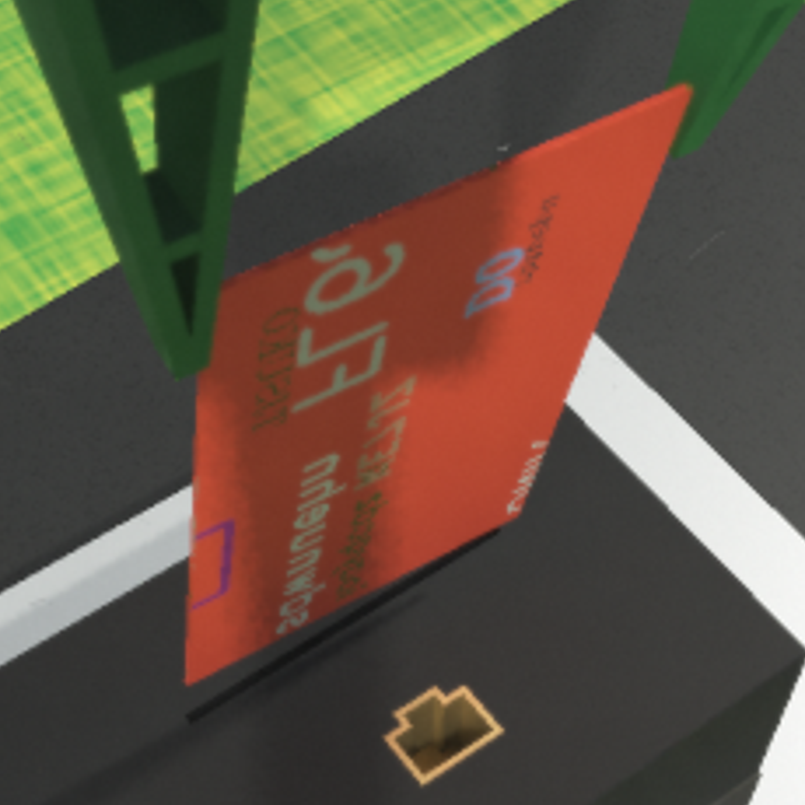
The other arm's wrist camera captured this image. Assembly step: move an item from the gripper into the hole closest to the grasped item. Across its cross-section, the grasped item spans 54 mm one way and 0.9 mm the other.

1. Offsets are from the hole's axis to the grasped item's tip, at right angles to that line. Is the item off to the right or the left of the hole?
It's off to the right.
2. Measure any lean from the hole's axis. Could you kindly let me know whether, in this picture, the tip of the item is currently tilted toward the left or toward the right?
The tip is tilted toward the left.
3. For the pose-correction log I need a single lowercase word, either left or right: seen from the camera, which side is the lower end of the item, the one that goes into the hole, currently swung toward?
left
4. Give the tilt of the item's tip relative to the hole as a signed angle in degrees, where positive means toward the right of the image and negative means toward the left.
-7°
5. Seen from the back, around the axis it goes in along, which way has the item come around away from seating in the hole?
Clockwise
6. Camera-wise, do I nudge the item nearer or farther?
farther
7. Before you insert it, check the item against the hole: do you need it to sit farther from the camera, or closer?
Farther
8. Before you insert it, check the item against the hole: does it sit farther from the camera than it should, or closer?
Closer
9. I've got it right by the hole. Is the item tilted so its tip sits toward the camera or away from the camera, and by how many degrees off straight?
Tip away from the camera, 6°
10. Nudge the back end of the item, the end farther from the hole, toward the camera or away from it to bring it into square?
Away from it
